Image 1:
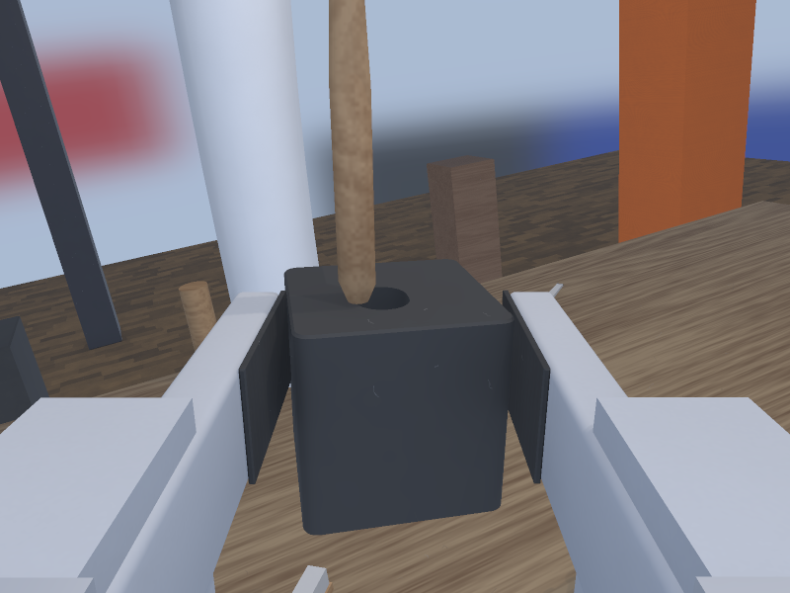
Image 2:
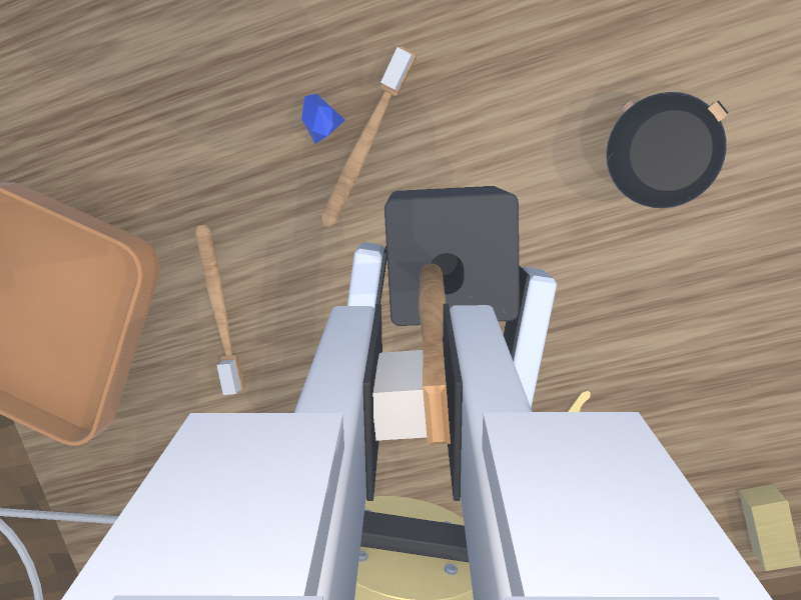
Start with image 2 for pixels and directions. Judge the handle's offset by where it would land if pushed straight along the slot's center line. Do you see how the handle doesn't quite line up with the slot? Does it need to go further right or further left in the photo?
It needs to go further right.

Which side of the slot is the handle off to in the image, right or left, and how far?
Left, 5.3 mm

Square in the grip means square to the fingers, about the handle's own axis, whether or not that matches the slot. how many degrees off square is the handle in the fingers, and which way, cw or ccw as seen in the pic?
5° ccw

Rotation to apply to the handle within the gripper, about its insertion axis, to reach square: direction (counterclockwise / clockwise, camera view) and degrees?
clockwise, 5°

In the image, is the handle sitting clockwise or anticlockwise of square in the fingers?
anticlockwise
